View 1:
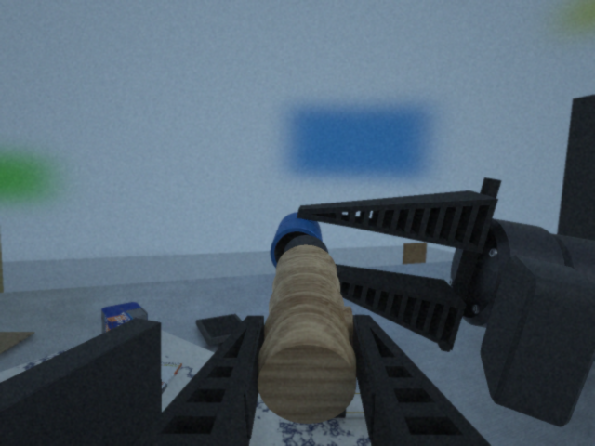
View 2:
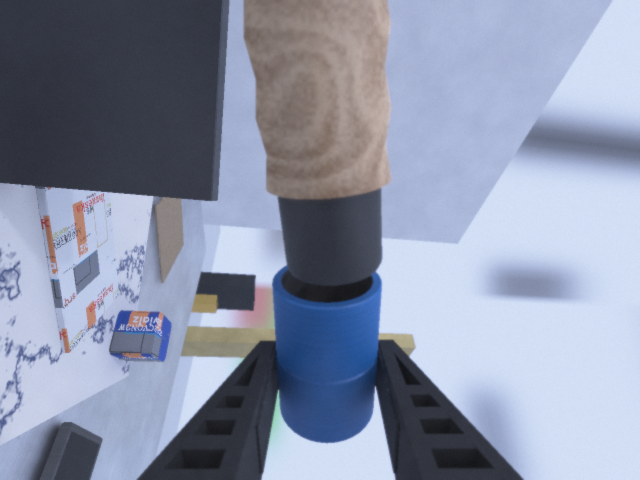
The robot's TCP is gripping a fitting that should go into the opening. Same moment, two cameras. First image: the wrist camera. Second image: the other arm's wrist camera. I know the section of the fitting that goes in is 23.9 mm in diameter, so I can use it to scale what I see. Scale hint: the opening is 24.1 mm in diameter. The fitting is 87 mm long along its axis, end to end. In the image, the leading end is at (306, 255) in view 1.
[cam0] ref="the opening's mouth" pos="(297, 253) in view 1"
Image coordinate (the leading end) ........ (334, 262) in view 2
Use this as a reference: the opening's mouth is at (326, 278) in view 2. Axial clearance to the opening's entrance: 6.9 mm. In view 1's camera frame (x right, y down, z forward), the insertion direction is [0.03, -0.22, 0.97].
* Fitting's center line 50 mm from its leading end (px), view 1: (306, 308)
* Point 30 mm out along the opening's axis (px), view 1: (294, 274)
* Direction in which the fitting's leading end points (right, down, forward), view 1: [0.02, -0.30, 0.95]
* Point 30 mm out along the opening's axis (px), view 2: (327, 167)
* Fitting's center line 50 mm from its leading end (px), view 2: (317, 35)
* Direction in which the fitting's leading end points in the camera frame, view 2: [0.08, 0.92, 0.38]
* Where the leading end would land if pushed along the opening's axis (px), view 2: (334, 286)
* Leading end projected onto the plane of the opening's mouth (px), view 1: (306, 251)

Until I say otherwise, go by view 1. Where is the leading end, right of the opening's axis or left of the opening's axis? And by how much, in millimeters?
Right, 5 mm

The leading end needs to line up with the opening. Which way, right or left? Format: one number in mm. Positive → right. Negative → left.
-5

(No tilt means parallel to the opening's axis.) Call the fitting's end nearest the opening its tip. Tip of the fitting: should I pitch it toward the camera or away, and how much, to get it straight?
Away, 5°

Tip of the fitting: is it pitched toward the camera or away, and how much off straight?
Toward, 5°

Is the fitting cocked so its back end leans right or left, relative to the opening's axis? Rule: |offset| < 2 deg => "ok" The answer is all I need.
ok

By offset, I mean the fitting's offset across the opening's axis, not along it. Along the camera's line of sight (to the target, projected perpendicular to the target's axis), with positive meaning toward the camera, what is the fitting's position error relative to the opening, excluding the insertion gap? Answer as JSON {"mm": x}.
{"mm": 1}

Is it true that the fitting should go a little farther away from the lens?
Yes

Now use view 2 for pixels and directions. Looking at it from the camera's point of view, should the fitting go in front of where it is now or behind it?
behind

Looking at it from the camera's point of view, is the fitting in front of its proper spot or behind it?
front
